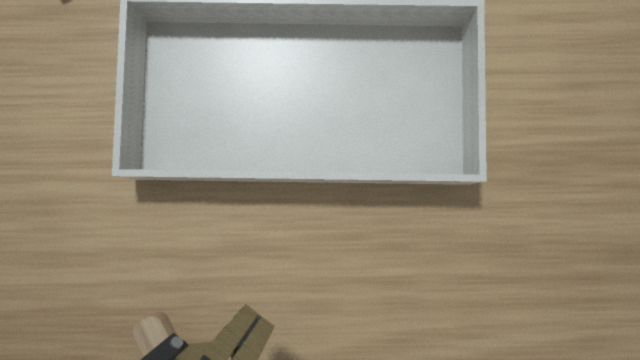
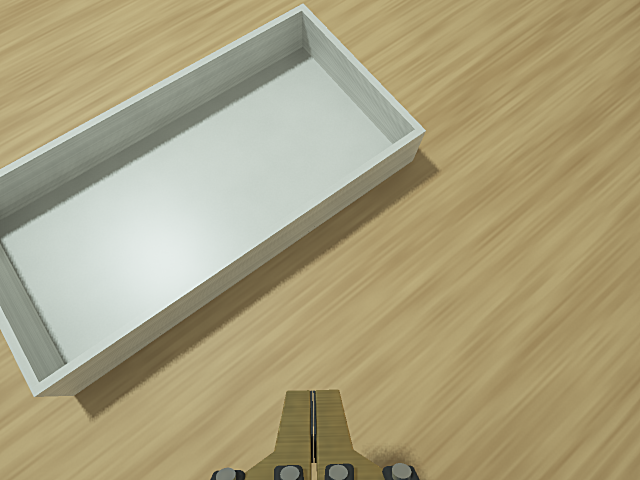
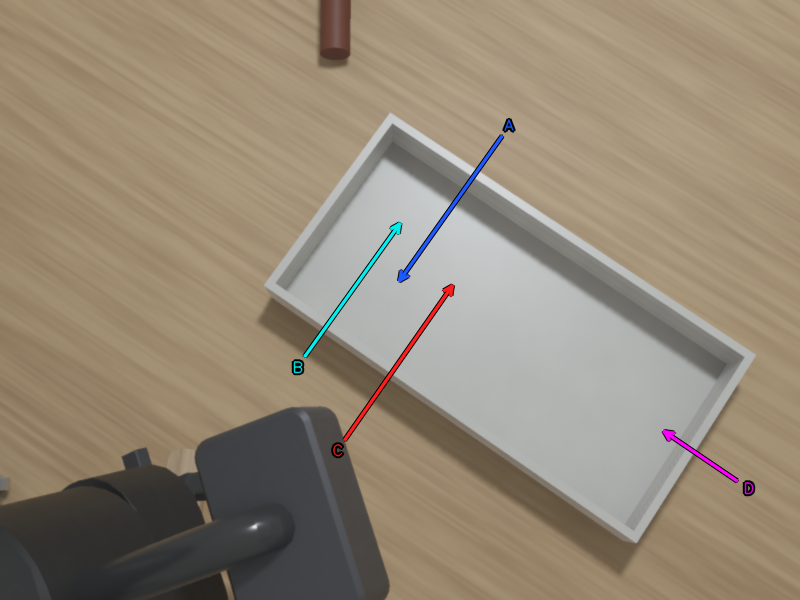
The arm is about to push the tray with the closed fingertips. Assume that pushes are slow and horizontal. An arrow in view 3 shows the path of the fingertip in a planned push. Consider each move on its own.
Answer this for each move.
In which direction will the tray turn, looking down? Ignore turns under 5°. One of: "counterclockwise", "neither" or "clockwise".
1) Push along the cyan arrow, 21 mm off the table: clockwise
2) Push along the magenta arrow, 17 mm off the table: neither
